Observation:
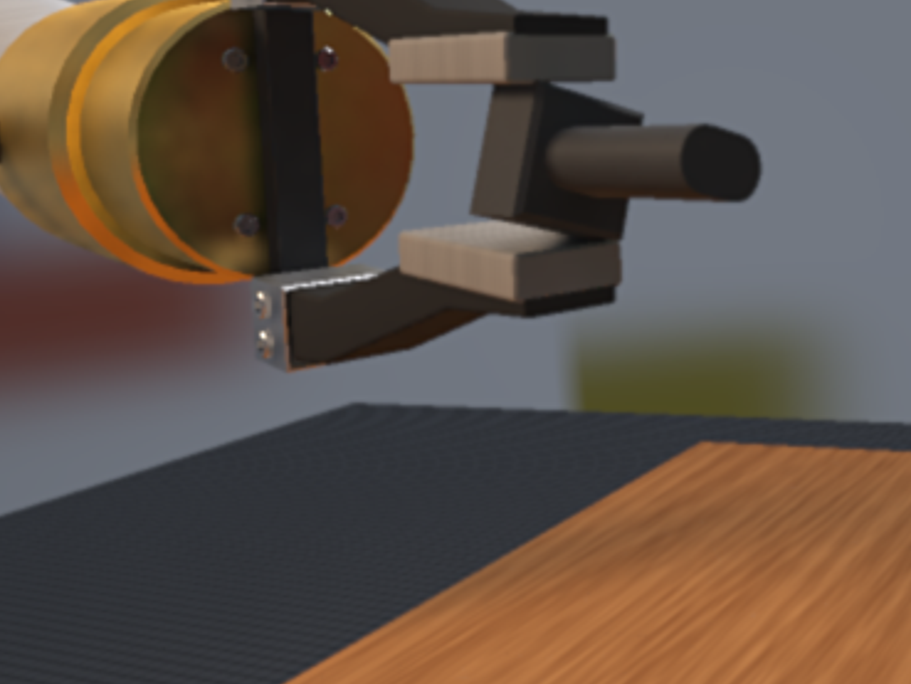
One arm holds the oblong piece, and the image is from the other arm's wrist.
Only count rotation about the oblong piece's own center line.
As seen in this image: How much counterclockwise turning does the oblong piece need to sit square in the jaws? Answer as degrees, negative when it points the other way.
16

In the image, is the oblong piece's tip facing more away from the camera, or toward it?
toward
